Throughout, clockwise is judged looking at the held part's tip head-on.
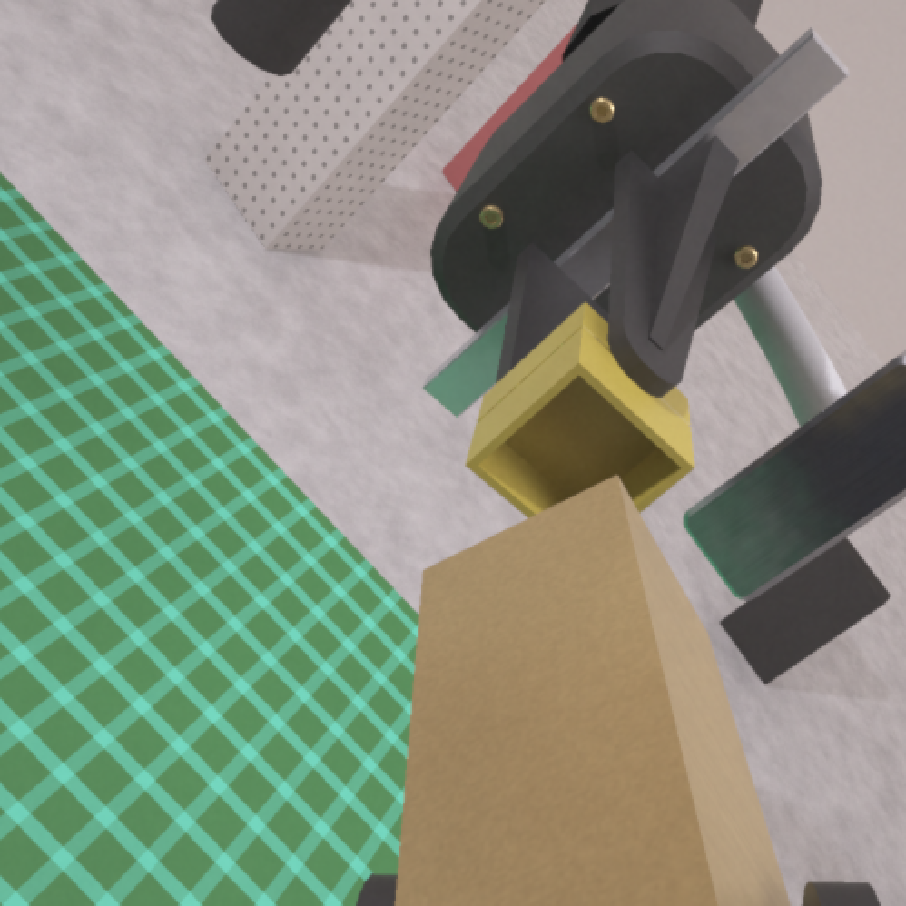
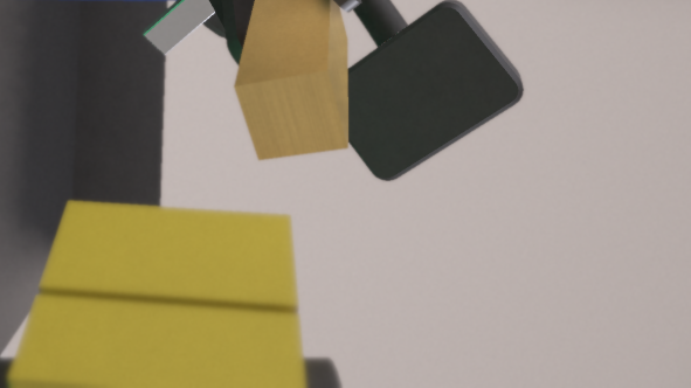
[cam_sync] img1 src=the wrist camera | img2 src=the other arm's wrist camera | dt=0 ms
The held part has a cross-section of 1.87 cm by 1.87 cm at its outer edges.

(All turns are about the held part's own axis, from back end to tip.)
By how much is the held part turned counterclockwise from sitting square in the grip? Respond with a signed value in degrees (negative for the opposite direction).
-27
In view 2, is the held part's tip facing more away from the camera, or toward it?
toward
